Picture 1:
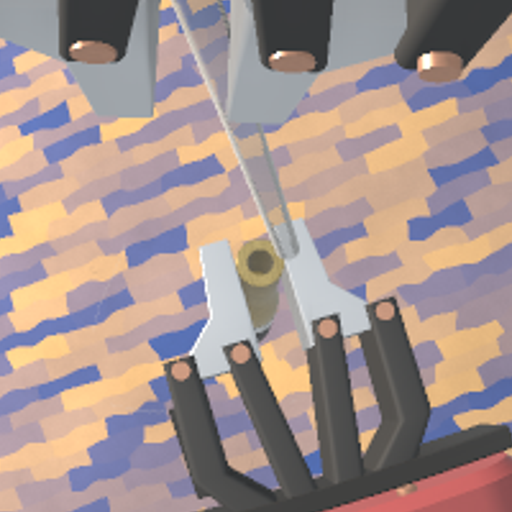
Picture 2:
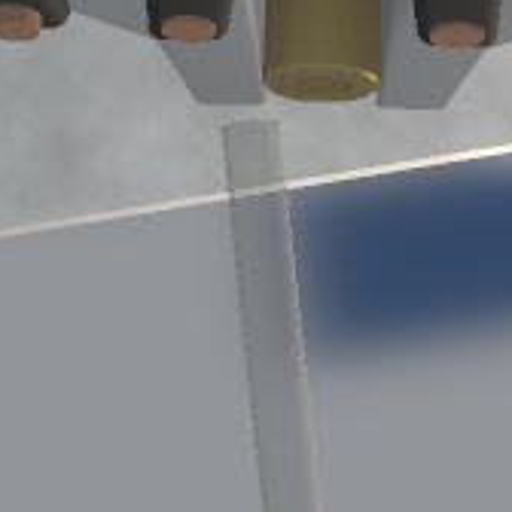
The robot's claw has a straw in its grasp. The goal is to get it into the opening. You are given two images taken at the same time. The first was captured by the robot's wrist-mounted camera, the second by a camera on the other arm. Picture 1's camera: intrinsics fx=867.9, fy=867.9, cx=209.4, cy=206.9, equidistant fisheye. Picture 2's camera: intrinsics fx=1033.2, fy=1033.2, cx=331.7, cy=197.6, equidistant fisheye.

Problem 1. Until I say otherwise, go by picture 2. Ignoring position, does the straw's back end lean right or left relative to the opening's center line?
Right
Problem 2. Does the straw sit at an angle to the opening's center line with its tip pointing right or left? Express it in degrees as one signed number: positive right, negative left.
-8
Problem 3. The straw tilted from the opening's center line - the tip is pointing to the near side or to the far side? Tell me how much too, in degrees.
Near side, 6°
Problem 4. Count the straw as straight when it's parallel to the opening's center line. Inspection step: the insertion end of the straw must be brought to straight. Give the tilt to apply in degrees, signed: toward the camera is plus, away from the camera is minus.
-6°
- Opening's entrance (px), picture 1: (260, 262)
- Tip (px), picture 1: (287, 248)
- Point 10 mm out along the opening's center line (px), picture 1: (261, 254)
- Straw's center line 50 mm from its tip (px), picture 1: (262, 178)
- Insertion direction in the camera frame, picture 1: [0.02, 0.25, 0.97]
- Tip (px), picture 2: (250, 126)
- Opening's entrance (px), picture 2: (321, 86)
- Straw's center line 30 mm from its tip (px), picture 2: (282, 422)
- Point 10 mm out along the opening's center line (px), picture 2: (318, 182)
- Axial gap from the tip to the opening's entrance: 4.2 mm
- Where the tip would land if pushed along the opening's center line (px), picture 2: (252, 87)
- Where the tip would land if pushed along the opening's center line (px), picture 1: (286, 251)
